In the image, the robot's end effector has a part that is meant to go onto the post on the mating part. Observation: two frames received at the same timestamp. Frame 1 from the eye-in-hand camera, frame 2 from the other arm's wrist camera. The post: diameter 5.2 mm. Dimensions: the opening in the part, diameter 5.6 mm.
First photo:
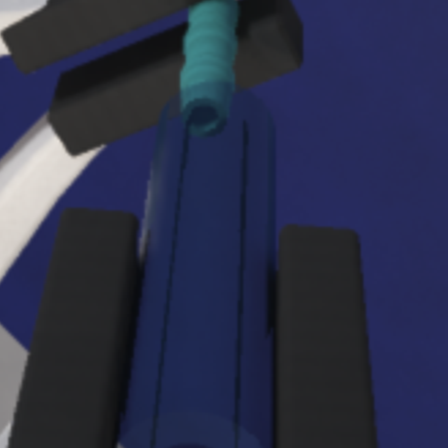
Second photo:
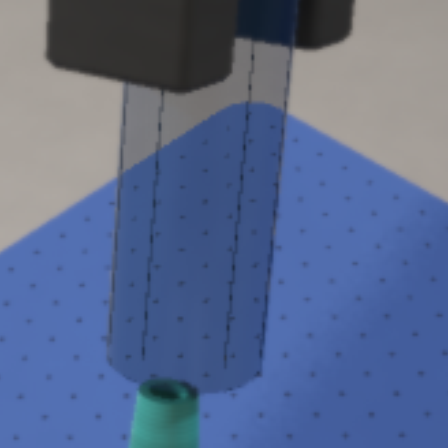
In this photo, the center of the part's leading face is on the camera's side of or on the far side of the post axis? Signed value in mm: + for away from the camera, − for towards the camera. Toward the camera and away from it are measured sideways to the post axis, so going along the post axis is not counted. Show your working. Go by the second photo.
The second photo: leading end at (183, 362), post at (168, 391)
The first photo: leading end at (216, 131), post at (204, 117)
Let g be the gap along the axis, d the offset away from the second photo's camera, and s the offset to the right in the second photo
s ≈ 0.8 mm
In the second photo it looks 2.0 mm out along the axis: 0.91 g + 0.42 d = 2.0
In the first photo it looks 1.2 mm across the axis (right is positive): 0.86 d + 0.51 s = 1.2
Solving: g = 1.8 mm, d = 0.9 mm
Answer: 0.9
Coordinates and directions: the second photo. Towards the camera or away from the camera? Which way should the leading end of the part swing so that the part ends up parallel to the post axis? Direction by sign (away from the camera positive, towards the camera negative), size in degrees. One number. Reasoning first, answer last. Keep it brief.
If it were straight, the part would be seen about 66° from end-on
It's seen about 66° from end-on
Its rear end leans 66 - 66 = 0°
Answer: 0
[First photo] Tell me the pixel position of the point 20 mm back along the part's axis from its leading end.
(207, 265)
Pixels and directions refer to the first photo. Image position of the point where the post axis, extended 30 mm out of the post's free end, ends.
(186, 327)
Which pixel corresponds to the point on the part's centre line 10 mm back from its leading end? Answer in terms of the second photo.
(195, 220)
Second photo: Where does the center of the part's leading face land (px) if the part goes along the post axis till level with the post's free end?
(181, 387)
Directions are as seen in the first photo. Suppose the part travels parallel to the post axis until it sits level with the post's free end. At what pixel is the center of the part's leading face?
(217, 121)
